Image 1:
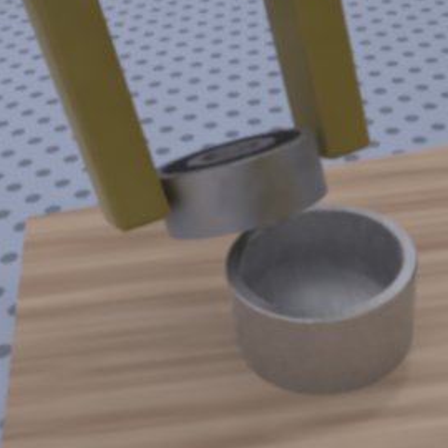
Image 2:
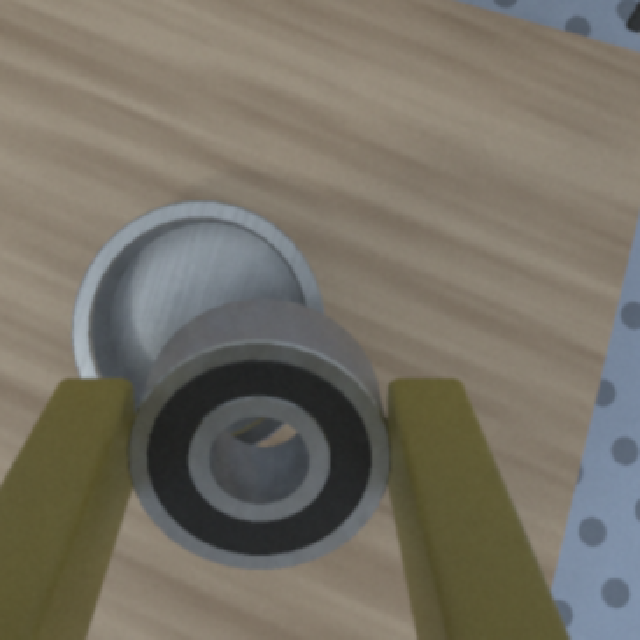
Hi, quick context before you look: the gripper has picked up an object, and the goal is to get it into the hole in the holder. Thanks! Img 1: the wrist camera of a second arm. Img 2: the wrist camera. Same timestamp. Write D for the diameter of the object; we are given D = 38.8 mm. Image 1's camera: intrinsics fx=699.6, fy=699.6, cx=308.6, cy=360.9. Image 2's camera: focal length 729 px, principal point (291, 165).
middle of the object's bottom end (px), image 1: (247, 210)
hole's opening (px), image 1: (320, 256)
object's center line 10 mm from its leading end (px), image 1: (235, 167)
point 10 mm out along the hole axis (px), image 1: (318, 221)
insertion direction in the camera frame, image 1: [0.06, 0.70, 0.71]
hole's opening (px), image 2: (198, 327)
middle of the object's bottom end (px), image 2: (262, 407)
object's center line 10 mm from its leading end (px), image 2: (260, 445)
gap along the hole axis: 11.3 mm
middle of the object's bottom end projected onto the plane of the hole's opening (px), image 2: (265, 394)
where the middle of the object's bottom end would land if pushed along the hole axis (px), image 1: (253, 249)
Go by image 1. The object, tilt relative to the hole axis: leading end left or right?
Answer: right
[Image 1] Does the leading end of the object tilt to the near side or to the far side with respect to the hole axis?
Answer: near side
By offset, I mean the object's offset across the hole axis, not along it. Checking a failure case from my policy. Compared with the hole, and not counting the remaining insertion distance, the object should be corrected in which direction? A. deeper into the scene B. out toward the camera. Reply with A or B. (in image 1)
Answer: B
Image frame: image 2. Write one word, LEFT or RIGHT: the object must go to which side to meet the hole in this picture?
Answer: LEFT
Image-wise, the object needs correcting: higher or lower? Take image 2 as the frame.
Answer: Higher
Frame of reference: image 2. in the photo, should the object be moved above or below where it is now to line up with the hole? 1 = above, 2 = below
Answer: 1
